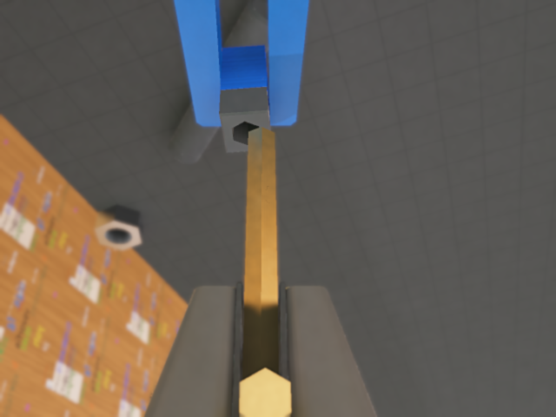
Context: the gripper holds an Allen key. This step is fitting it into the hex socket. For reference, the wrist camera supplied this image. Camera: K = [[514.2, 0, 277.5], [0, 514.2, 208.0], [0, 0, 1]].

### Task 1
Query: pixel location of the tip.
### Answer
[261, 136]
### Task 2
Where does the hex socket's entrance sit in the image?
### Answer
[246, 133]
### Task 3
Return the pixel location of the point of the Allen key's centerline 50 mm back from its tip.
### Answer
[260, 397]
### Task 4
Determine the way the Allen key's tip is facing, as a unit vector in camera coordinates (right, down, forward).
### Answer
[-0.02, -0.81, 0.59]
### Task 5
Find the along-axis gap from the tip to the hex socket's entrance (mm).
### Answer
4.5 mm
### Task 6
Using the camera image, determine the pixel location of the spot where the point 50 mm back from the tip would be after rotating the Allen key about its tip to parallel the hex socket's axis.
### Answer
[269, 387]
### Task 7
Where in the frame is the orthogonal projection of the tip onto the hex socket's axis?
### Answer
[246, 148]
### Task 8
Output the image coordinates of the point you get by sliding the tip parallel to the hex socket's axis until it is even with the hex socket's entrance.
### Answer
[260, 121]
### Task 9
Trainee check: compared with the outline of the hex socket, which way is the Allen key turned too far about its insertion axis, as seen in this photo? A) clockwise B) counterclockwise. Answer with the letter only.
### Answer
A
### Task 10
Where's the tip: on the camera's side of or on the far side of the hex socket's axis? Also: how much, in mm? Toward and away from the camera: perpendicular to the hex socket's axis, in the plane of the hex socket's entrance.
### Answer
camera's side, 3.2 mm
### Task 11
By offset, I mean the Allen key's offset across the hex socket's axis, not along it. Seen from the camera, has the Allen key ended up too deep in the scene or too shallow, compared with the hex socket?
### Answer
Too shallow
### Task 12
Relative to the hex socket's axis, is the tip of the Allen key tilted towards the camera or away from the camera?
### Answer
towards
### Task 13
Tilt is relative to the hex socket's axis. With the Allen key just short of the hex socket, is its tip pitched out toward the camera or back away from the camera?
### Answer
Out toward the camera
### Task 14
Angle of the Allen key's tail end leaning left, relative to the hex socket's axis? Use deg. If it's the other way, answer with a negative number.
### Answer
1.4
